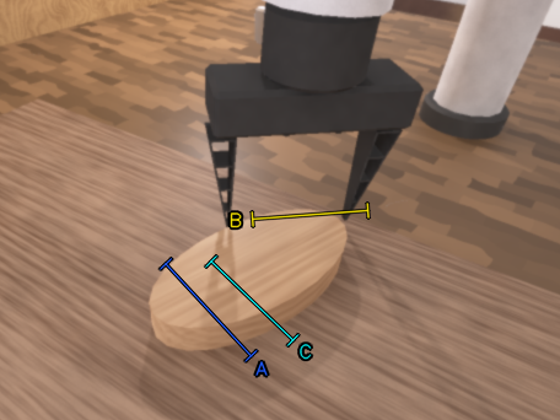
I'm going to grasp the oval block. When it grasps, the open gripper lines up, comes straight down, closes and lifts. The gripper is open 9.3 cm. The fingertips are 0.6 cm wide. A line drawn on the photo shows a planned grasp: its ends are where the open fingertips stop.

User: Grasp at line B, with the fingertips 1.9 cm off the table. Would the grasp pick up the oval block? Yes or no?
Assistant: No
